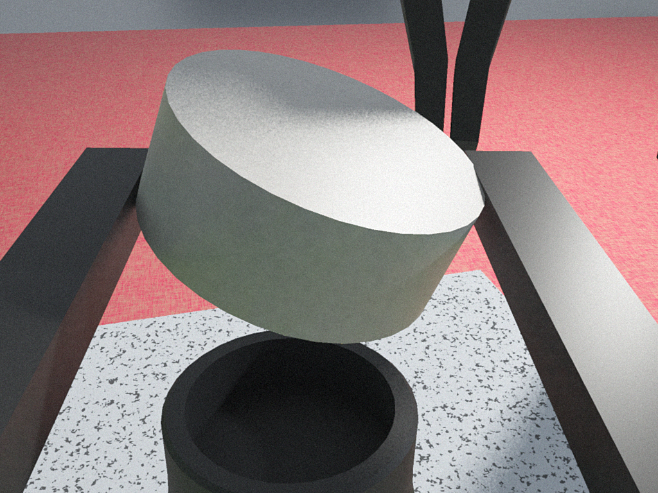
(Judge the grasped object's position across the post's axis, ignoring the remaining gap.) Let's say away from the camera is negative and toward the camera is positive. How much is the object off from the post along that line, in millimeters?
-5 mm

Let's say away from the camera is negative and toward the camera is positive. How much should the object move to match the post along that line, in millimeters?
+5 mm

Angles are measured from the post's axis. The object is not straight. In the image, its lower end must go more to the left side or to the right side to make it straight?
right

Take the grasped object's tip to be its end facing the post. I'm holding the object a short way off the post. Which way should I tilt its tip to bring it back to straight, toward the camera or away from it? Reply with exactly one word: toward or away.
toward
